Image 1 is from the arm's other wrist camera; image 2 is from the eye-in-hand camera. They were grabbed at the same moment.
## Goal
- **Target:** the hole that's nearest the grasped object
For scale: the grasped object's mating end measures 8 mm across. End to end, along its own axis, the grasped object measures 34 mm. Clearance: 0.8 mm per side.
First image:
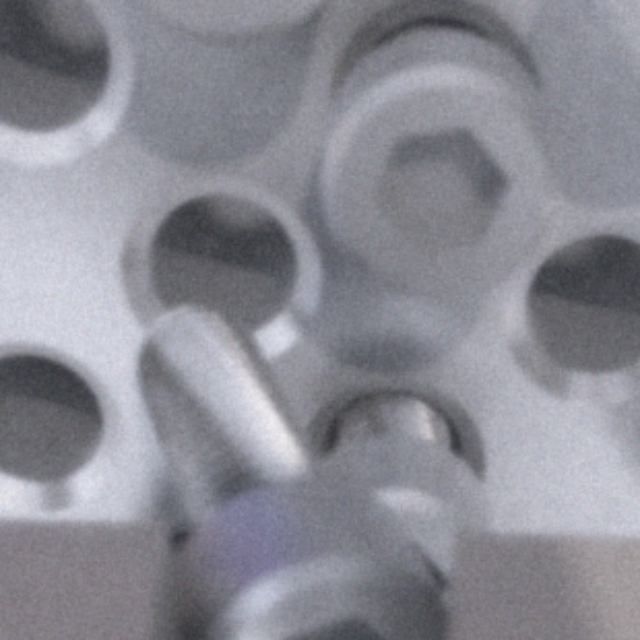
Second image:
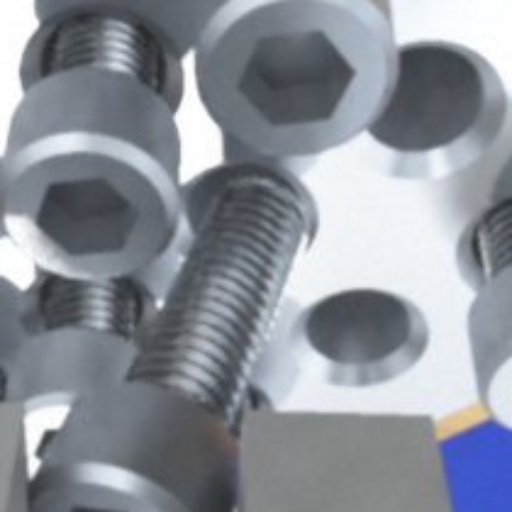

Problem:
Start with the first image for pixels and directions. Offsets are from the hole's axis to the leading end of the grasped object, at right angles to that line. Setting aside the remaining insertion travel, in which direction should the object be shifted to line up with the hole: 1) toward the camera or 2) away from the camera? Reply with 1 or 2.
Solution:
1
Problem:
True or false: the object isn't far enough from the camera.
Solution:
False
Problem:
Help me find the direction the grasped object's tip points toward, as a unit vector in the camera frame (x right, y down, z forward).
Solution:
[-0.28, -0.54, 0.79]
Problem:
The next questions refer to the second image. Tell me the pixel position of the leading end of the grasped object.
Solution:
[261, 218]
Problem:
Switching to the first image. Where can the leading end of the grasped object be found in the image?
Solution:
[196, 360]
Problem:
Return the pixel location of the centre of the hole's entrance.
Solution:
[220, 276]
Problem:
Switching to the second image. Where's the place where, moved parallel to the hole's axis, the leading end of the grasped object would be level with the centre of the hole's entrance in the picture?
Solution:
[261, 184]
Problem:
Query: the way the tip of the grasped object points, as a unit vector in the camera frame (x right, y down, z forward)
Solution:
[0.30, -0.71, 0.64]
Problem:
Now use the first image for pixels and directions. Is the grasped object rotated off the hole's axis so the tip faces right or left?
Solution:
Left
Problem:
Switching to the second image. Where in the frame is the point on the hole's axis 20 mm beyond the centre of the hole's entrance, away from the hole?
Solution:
[243, 402]
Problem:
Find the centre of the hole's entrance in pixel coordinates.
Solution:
[242, 222]
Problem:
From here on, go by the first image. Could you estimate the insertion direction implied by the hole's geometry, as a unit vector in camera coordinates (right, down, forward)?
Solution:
[0.00, -0.53, 0.85]
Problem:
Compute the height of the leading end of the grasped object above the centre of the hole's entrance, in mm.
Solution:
4.1 mm
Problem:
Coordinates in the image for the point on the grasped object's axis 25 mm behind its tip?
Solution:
[288, 576]
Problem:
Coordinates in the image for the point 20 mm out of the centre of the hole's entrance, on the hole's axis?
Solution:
[186, 416]
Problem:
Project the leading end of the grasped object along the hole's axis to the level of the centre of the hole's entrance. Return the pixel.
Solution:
[202, 333]
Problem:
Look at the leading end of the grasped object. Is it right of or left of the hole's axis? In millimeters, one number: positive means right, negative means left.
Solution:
-0.2
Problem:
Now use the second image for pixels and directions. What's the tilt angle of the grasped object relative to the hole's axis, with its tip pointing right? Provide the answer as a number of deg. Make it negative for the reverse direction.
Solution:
16
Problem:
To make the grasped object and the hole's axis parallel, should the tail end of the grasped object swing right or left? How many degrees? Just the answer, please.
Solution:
Right, 16°
